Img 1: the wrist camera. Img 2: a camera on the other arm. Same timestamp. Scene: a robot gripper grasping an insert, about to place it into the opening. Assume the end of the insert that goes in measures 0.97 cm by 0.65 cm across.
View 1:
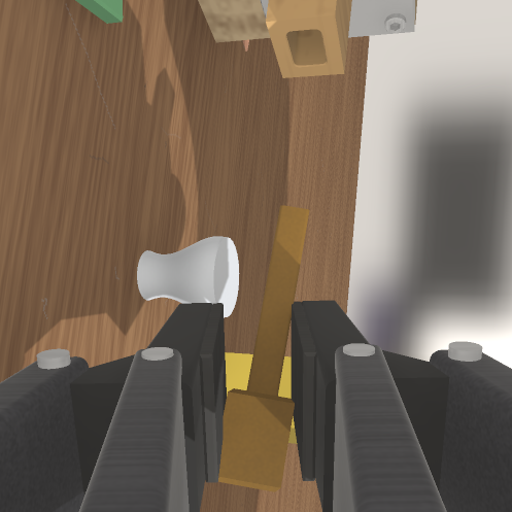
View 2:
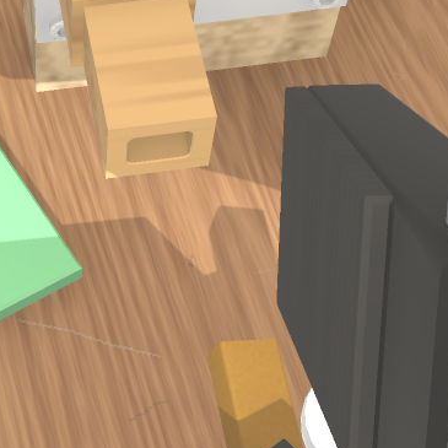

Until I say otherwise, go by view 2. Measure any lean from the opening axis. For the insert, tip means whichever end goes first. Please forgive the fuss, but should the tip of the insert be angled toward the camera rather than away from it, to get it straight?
No
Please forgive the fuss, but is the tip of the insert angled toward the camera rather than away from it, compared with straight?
Yes
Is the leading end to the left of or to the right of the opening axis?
right
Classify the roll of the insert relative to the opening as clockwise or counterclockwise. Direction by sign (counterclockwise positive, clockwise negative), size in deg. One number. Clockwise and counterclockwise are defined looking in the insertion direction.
-14
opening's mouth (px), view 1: (306,49)
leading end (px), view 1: (293,216)
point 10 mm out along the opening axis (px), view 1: (302,87)
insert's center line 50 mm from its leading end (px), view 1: (254,438)
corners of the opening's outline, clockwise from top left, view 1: (285,32), (320,29), (327,64), (294,66)
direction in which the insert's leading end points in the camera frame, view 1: [0.18, -0.97, 0.19]
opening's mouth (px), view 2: (159,148)
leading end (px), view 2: (241,348)
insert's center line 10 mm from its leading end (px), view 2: (255,409)
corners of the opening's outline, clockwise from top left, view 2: (128,139), (193,131), (189,156), (126,164)
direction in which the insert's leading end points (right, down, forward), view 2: [-0.14, -0.88, 0.46]
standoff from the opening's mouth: 38.6 mm
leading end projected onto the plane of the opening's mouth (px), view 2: (192,143)
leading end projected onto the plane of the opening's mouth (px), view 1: (311,66)
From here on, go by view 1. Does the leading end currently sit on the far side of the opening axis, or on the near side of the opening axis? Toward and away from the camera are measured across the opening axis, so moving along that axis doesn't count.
far side
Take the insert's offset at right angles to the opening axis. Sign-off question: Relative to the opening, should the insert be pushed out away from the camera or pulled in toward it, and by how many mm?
In toward the camera, 5.5 mm
